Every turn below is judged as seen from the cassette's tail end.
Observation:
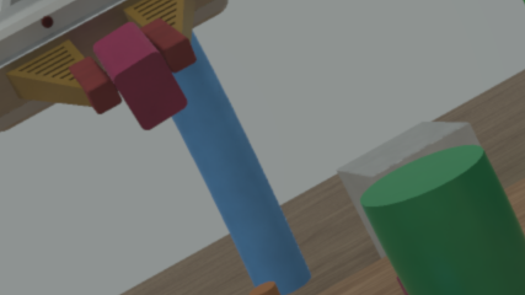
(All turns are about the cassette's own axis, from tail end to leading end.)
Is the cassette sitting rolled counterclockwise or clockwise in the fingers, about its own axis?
clockwise
